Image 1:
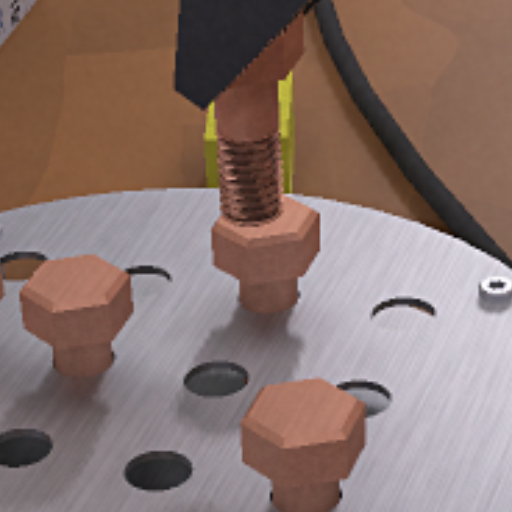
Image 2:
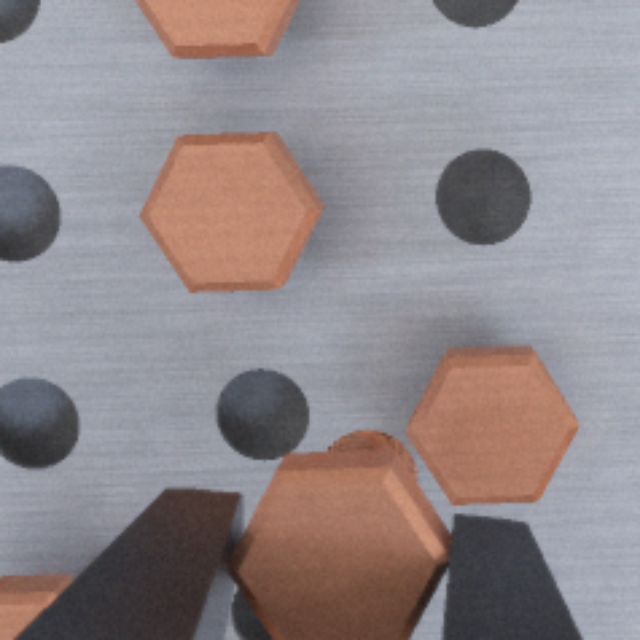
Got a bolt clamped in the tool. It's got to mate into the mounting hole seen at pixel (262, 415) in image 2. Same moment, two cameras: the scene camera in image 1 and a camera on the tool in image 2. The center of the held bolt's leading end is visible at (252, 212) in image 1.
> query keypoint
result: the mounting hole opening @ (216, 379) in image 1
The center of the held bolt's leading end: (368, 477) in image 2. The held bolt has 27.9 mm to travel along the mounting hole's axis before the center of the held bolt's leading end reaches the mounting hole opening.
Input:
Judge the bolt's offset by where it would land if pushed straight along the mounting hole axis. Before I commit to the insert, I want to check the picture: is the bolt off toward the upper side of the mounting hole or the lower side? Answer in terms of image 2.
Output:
It's off toward the lower side in the picture.

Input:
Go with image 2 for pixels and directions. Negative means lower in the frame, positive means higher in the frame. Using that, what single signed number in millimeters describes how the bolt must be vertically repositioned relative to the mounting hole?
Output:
+2.6 mm

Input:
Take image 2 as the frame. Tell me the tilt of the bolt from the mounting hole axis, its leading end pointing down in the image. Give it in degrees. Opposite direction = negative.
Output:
0

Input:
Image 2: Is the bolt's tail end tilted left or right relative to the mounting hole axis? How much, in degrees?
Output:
1° left
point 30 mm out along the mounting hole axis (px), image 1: (207, 242)
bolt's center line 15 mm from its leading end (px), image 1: (248, 140)
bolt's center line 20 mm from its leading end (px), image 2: (354, 517)
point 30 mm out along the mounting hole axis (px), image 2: (230, 460)
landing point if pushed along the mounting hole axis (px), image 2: (381, 433)
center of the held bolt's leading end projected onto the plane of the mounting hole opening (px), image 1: (258, 337)
